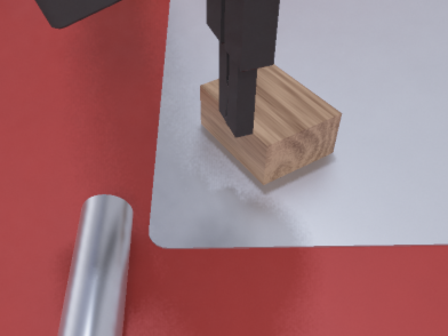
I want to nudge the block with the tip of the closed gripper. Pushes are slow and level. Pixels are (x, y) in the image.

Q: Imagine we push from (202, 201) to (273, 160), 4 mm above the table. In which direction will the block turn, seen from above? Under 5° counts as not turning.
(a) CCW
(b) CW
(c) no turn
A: a

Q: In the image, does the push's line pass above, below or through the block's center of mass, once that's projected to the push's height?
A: Below it

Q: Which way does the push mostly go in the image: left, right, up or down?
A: right
